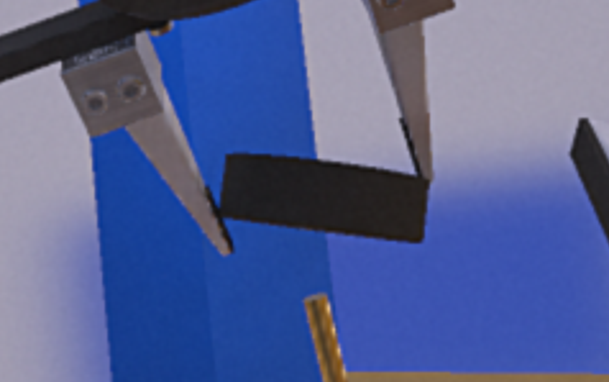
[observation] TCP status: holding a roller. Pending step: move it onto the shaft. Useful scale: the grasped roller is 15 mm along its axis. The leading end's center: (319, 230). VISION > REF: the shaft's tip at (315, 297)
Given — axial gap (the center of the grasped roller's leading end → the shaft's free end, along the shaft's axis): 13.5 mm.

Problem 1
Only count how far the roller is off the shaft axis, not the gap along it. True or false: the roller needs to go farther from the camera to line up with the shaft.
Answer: False

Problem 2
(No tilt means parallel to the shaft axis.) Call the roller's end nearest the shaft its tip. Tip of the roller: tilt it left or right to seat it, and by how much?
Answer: Right by 21°

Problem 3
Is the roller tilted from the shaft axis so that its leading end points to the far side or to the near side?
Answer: Near side

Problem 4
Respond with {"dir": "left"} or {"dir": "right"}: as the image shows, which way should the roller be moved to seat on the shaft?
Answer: {"dir": "left"}

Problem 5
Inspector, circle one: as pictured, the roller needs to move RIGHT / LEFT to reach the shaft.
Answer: Left
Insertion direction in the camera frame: [0.24, 0.97, 0.00]
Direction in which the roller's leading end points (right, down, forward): [-0.13, 0.98, -0.15]
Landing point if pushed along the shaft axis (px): (332, 285)
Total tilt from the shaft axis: 23 deg
